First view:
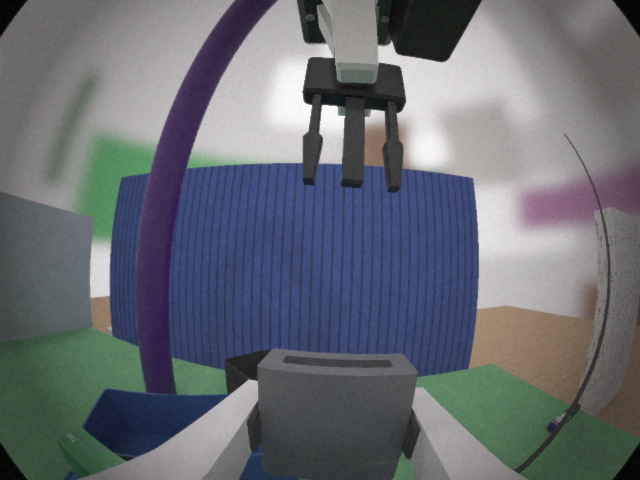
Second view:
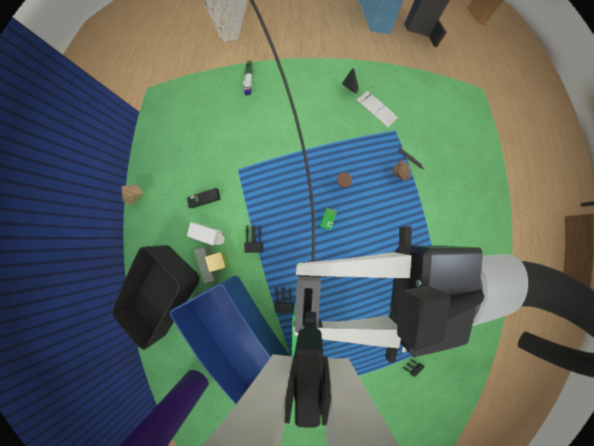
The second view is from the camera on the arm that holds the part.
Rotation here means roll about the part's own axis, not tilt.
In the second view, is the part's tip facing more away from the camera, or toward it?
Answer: Away
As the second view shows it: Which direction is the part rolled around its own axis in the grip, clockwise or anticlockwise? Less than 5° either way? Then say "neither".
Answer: neither
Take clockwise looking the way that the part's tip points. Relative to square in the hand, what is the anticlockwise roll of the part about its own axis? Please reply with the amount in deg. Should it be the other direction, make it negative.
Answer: 3
